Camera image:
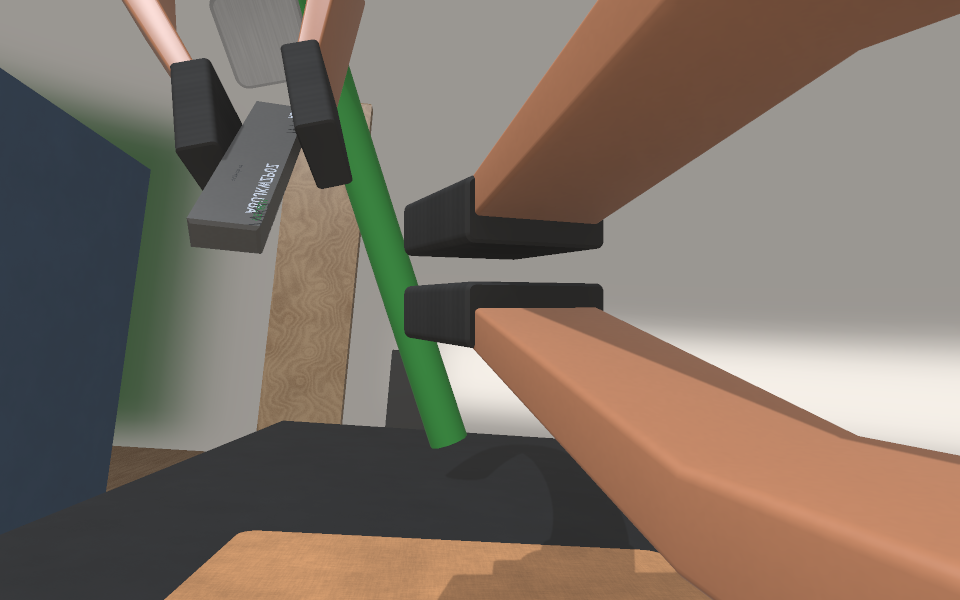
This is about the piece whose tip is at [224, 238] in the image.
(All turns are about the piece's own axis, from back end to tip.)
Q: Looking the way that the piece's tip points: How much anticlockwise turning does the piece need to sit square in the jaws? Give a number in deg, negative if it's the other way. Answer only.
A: -16
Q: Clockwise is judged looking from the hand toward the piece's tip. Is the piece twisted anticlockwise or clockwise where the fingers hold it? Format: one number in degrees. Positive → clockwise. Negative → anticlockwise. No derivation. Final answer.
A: -16
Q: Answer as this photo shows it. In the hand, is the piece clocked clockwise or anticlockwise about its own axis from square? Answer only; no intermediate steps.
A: clockwise
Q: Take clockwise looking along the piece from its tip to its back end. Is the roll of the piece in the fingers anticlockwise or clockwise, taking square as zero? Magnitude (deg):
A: 16° clockwise
